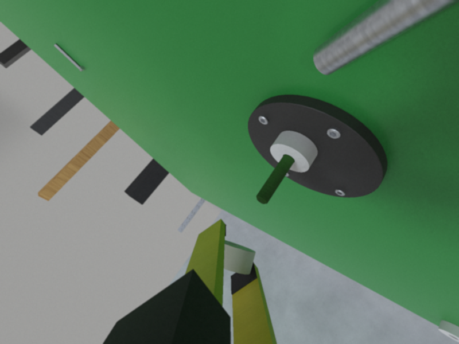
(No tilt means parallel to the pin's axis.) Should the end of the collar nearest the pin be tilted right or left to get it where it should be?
right

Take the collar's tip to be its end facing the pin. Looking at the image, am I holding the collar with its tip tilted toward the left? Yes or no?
Yes

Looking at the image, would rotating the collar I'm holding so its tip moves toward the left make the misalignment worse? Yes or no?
Yes

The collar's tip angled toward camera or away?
toward

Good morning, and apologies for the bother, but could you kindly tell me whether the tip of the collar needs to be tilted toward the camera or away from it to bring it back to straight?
Away

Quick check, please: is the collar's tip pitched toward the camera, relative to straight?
Yes
